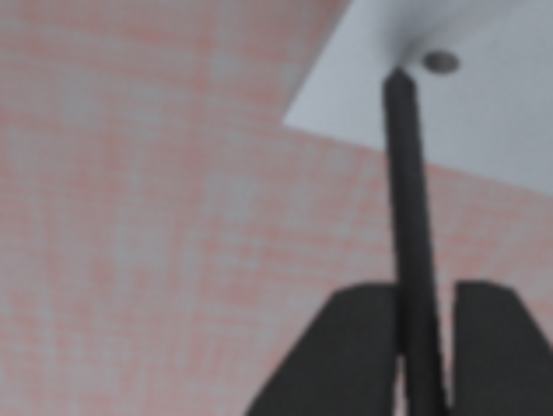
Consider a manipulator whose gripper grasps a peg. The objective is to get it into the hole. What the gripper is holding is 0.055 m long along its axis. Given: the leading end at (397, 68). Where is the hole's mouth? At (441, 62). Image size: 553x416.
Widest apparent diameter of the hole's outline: 40 px
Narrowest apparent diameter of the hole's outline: 24 px
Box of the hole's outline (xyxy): [421, 50, 460, 74]
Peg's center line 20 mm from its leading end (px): (410, 216)
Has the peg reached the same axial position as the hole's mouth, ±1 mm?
Yes
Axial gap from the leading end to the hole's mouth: 0.2 mm
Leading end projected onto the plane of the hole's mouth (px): (397, 67)
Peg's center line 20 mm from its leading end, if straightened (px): (386, 218)
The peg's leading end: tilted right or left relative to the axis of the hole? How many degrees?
Left, 7°
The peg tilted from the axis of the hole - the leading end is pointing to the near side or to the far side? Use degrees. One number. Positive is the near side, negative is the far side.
-1
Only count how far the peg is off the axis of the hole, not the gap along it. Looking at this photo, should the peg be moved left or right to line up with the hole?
It should be moved right.
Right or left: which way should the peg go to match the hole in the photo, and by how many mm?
Right, 5.0 mm
